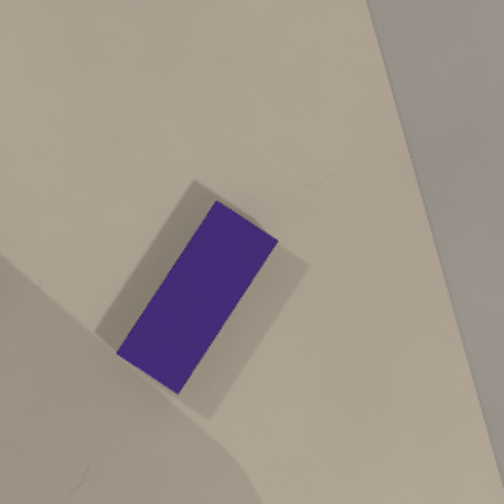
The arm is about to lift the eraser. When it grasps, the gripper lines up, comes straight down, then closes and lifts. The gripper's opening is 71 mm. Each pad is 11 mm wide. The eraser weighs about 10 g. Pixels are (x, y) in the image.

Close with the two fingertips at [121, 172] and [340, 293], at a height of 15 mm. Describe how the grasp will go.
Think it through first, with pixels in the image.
Way in: clear.
Between the pads: nothing. They close 4 mm short of it.
Answer: The fingers miss it, and close on air.
